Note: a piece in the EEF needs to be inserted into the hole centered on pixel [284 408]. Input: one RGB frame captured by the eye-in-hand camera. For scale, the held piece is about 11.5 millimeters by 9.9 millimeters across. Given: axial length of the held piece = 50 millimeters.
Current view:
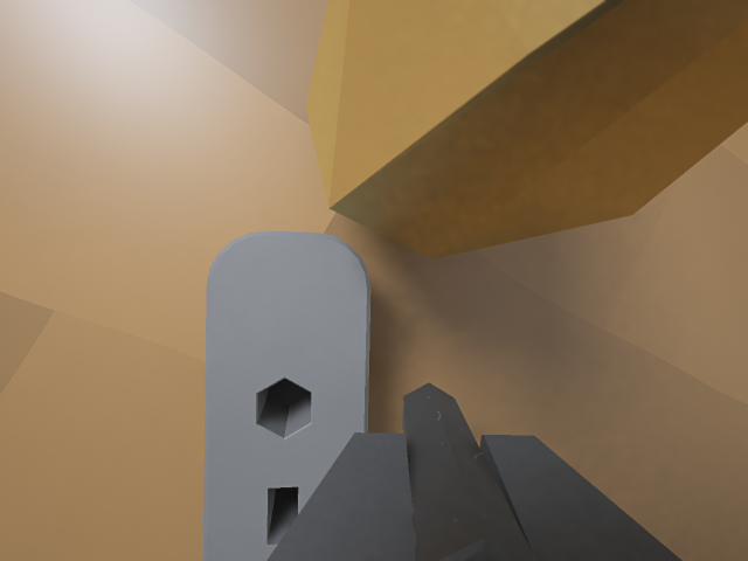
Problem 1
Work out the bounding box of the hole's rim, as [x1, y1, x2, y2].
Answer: [257, 380, 311, 437]
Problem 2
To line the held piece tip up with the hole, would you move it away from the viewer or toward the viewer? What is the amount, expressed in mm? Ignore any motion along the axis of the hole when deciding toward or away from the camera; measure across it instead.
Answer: 9 mm toward
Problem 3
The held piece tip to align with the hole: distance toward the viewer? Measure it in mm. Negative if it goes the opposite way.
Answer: +9
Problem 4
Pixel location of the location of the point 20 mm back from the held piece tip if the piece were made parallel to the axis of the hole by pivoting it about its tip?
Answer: (464, 455)
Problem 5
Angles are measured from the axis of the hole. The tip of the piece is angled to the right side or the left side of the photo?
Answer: It is angled to the right side.
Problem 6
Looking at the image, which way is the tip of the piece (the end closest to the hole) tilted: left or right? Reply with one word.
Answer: right
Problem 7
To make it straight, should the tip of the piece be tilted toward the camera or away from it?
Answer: The tip should be tilted 4° toward the camera.
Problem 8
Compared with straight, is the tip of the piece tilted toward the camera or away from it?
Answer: The tip is tilted 4° away from the camera.
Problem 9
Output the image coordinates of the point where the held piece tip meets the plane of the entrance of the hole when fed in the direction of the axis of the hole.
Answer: (424, 405)
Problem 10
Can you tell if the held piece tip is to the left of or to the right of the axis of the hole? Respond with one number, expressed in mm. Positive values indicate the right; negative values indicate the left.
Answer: +26
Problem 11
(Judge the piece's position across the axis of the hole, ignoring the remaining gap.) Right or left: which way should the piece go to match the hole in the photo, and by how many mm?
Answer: Left, 26 mm
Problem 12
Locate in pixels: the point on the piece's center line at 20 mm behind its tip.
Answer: (439, 453)
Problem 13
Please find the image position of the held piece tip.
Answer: (428, 410)
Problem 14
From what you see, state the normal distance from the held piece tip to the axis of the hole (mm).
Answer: 28
